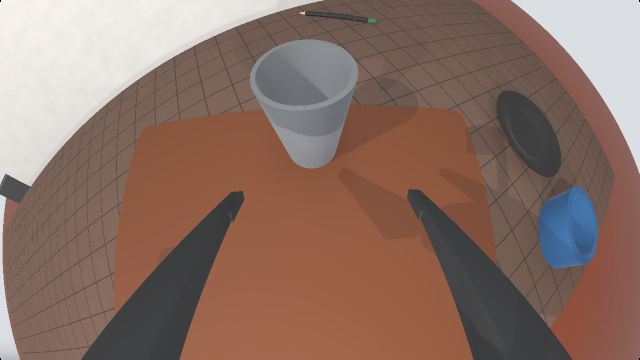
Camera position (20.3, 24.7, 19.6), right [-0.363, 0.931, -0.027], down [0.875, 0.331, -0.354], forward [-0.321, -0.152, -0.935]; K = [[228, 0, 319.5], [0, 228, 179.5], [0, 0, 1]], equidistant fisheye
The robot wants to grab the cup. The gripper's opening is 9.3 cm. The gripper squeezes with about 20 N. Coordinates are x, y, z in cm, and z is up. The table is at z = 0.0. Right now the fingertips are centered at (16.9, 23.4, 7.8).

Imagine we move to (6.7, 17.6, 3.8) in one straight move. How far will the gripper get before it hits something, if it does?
All the way
